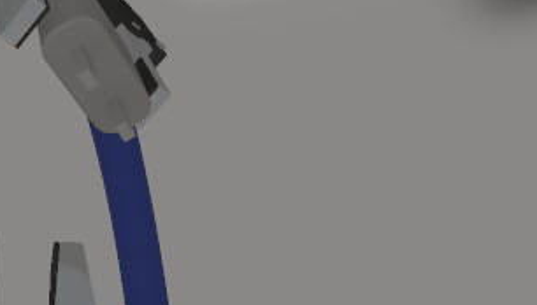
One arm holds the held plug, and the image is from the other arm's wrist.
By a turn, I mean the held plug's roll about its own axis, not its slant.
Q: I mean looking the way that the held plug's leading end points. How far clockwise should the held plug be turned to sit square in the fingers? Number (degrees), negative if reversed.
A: 19.6
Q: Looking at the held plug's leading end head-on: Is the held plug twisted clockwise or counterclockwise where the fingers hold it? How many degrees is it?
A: 19.6 degrees clockwise
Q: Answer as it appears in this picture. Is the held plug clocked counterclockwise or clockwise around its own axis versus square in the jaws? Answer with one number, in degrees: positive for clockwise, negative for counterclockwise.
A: 19.6
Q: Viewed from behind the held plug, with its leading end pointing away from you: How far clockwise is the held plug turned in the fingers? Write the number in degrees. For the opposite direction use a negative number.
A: -19.6
